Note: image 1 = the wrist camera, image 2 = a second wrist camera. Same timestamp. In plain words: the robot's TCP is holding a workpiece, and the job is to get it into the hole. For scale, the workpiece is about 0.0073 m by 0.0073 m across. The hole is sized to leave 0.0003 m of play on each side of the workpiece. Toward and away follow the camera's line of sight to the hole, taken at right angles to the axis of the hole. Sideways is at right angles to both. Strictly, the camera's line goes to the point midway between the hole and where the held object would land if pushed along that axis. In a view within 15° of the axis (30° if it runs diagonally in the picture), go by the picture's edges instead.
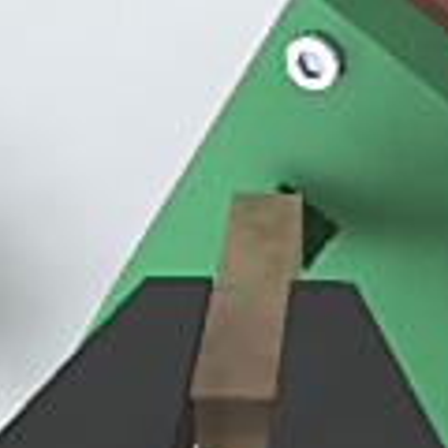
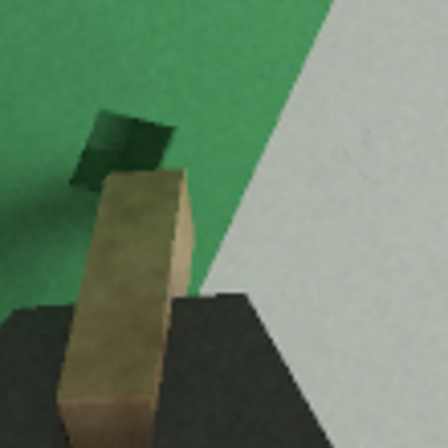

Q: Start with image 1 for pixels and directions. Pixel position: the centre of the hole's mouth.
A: (294, 228)

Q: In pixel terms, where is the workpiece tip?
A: (268, 219)

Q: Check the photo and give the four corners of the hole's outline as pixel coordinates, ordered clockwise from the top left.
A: (282, 183), (339, 228), (306, 270), (251, 227)

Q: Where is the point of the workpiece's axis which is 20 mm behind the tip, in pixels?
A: (250, 338)

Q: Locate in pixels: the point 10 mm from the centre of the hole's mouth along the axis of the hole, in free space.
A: (253, 275)

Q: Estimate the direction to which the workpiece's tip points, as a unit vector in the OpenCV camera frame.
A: [0.01, -0.59, 0.81]

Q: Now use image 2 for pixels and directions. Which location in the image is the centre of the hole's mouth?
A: (123, 156)

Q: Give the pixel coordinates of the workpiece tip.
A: (150, 202)

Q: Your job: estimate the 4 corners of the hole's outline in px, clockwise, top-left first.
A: (100, 111), (175, 129), (145, 199), (71, 184)

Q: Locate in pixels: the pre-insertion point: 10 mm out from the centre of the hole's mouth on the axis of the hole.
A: (152, 208)

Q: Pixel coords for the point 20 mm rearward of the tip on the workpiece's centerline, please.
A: (129, 334)

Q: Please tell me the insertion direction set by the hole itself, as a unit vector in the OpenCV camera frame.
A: [-0.36, -0.54, 0.76]

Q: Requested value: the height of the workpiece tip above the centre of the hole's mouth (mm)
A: 4 mm

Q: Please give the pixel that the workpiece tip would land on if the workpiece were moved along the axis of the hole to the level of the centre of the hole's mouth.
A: (139, 181)

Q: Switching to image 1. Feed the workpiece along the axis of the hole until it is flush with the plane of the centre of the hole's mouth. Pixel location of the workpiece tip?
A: (285, 201)

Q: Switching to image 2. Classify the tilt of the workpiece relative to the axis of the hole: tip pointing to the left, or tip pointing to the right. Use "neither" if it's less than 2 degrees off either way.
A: Right

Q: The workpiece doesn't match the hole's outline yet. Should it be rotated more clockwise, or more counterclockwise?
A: It should be rotated more clockwise.

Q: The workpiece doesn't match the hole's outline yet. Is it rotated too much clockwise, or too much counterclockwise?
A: It's rotated too much counterclockwise.

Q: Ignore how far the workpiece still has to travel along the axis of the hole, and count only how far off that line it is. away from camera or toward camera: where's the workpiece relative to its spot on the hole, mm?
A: away from camera, 3 mm
